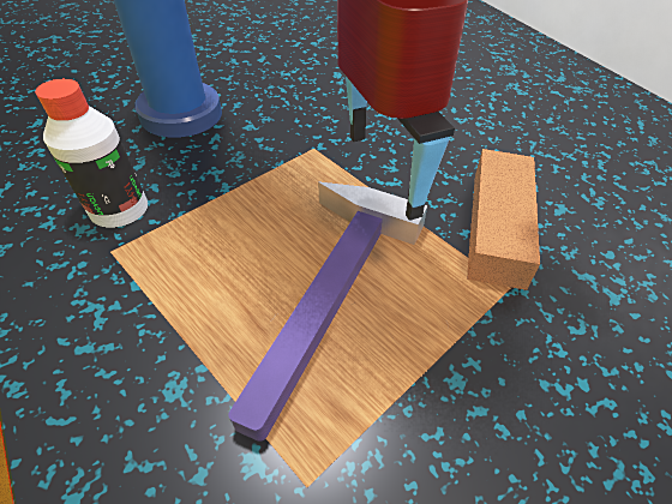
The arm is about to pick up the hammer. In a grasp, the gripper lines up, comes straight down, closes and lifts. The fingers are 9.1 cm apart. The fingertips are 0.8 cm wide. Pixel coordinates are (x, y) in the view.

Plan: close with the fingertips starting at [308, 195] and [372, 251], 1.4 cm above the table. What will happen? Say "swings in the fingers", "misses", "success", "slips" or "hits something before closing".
success
